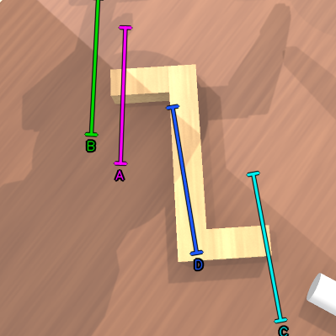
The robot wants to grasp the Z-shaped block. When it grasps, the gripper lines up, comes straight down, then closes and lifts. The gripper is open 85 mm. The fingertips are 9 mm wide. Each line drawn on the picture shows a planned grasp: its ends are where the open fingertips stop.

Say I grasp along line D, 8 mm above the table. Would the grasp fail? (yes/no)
yes
